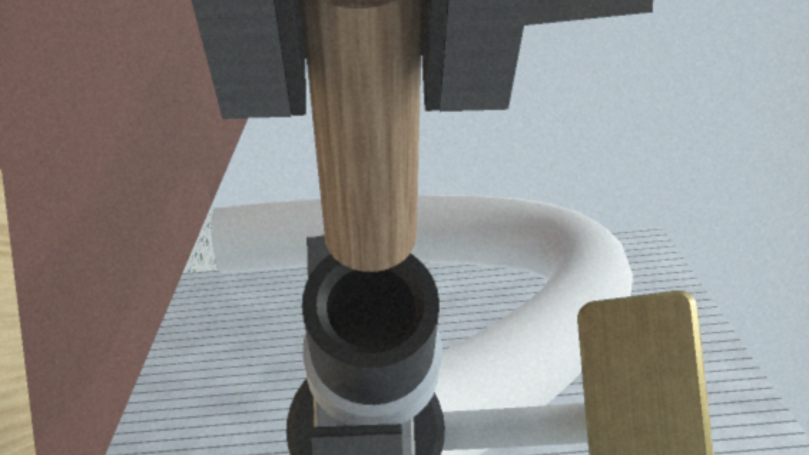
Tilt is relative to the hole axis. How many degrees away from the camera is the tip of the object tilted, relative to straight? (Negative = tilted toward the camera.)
-9°

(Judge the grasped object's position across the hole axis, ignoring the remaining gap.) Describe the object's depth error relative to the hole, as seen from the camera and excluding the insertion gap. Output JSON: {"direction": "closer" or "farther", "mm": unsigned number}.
{"direction": "farther", "mm": 5.9}
